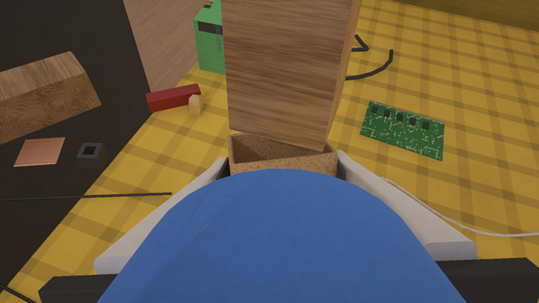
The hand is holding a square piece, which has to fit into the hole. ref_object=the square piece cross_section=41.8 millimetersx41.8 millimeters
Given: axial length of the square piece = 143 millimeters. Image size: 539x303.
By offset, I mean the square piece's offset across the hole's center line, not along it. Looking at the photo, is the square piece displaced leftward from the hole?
No
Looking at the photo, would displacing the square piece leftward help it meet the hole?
Yes
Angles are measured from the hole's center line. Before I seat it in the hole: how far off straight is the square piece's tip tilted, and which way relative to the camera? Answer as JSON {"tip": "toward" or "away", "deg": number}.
{"tip": "away", "deg": 21}
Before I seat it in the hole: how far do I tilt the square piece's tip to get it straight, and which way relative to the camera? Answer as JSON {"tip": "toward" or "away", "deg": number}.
{"tip": "toward", "deg": 21}
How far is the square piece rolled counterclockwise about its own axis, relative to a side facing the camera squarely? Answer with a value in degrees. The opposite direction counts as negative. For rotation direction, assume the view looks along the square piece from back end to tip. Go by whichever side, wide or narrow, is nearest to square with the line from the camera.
-14
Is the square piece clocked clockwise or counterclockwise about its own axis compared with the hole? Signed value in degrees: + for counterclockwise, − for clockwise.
-29
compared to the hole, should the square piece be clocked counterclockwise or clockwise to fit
counterclockwise
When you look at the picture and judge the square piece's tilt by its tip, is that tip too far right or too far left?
The tip is too far left.
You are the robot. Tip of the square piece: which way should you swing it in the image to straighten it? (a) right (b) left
a
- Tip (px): (288, 116)
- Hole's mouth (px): (276, 142)
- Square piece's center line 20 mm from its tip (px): (291, 77)
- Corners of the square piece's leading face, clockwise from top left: (264, 88), (337, 104), (319, 151), (233, 130)
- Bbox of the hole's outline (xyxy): [231, 126, 333, 163]
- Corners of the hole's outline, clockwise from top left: (231, 134), (307, 126), (333, 151), (234, 163)
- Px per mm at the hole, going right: 2.0
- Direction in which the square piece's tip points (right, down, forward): [-0.03, 0.74, 0.67]
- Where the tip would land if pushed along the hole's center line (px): (289, 141)
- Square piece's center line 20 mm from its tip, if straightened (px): (286, 73)
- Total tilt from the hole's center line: 22°
